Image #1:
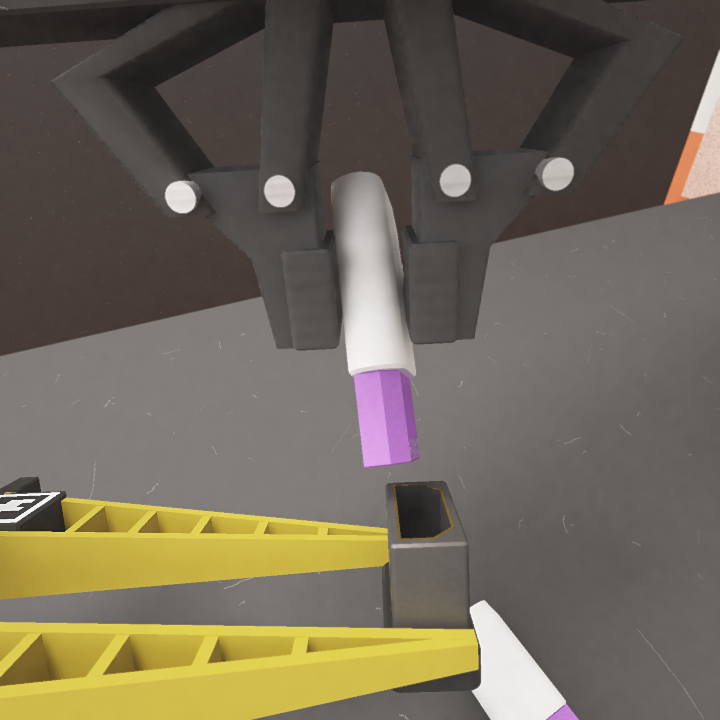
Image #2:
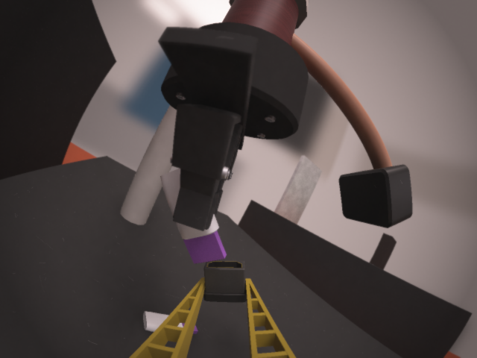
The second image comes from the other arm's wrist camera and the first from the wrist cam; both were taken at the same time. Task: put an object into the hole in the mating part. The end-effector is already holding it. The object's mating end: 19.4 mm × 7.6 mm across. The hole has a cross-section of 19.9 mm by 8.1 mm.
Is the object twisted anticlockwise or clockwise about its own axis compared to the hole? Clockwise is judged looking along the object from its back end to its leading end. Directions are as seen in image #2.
clockwise
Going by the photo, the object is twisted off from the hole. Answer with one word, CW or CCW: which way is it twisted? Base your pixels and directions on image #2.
CW
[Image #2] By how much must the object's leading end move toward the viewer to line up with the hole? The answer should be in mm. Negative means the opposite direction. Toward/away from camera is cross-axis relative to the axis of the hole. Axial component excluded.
-3
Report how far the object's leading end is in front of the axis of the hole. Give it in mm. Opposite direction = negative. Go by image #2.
3
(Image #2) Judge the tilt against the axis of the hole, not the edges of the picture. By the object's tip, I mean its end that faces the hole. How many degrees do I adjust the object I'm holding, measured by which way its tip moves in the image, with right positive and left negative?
-18.9°
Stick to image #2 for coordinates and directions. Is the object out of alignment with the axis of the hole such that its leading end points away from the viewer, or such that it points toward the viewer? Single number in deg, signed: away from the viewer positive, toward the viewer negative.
1.9
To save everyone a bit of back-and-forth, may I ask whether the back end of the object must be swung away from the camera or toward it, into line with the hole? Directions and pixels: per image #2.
Away
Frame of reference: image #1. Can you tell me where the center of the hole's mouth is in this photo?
(421, 508)
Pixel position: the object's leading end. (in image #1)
(395, 462)
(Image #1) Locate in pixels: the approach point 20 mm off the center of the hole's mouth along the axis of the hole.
(417, 395)
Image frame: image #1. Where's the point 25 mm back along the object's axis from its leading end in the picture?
(379, 332)
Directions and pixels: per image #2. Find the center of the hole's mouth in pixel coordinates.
(224, 264)
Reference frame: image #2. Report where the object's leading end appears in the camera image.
(210, 258)
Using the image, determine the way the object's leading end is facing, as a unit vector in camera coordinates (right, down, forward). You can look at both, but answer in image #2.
[0.32, 0.95, 0.07]
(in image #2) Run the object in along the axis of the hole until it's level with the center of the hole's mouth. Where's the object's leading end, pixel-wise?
(211, 266)
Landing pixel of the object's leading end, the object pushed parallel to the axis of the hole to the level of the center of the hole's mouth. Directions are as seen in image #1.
(397, 490)
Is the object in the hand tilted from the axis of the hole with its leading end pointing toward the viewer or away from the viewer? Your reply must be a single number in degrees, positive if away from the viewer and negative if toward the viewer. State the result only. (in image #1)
-18.4
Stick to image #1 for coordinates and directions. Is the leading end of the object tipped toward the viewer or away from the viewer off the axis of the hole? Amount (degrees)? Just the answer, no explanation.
18.4 deg toward
